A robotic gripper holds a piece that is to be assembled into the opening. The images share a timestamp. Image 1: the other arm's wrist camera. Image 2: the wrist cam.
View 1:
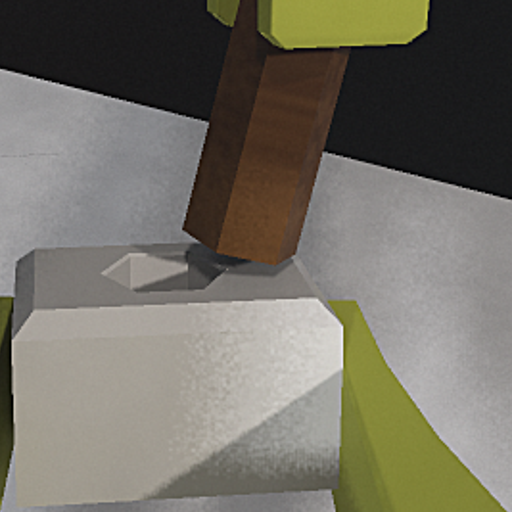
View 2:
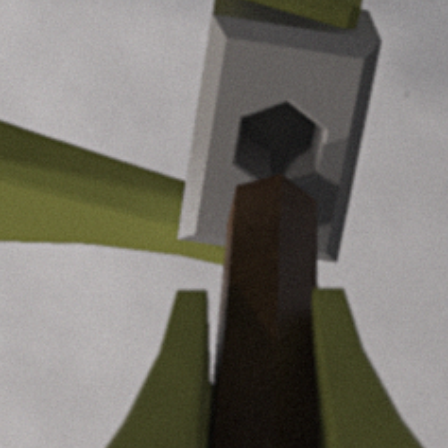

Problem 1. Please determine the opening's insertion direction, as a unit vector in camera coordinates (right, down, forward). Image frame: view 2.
[0.01, -0.29, 0.96]
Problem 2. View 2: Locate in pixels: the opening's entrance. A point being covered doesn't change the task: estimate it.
[280, 147]
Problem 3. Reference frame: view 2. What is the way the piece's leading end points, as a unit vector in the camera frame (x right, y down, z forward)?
[0.05, -0.51, 0.86]
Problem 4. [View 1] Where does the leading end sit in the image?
[239, 242]
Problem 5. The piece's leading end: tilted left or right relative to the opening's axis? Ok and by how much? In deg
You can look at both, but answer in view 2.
right, 3.4 degrees
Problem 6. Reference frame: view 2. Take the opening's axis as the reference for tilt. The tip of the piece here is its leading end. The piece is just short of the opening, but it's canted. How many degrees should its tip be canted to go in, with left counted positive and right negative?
+3.4°
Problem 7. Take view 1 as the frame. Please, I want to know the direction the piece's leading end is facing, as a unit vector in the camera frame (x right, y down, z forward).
[-0.23, 0.96, 0.15]
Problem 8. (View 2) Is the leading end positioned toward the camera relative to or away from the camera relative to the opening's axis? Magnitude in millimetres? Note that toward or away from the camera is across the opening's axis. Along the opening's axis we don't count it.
away, 6.5 mm
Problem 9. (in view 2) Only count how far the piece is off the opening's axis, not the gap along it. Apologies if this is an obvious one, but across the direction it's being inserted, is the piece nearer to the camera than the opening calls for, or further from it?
further
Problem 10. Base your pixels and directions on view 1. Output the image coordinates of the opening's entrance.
[164, 270]
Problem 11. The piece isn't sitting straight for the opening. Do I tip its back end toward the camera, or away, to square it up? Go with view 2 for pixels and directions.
Toward
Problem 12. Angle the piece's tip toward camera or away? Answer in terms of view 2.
away
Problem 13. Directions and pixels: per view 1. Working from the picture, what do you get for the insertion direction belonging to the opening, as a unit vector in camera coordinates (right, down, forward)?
[0.01, 0.99, 0.17]
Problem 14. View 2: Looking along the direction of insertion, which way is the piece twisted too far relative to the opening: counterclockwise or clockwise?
clockwise
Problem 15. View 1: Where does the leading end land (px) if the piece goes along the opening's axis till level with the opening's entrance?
[239, 267]
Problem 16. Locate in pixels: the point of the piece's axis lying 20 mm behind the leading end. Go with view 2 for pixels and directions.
[266, 340]
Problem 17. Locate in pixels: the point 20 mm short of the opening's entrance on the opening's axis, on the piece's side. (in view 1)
[162, 44]
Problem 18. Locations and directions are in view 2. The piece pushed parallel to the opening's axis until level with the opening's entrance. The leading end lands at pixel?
[271, 202]
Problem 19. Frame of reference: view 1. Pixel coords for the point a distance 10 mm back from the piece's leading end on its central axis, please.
[267, 133]
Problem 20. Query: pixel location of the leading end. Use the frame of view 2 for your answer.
[271, 211]
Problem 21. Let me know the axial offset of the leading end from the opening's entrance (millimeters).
2.3 mm
